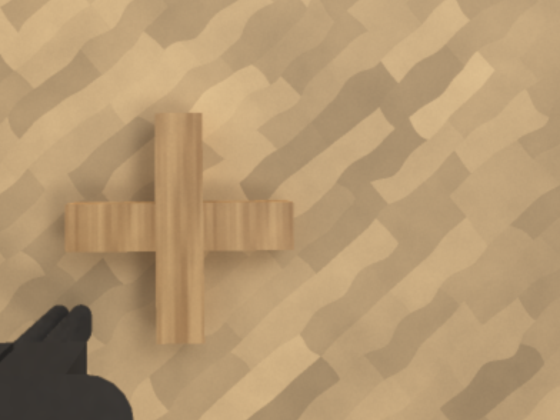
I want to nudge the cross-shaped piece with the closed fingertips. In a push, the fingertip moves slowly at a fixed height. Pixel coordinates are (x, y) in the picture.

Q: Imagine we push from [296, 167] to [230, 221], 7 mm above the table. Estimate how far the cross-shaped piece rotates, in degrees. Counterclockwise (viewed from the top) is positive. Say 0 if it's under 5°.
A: -18
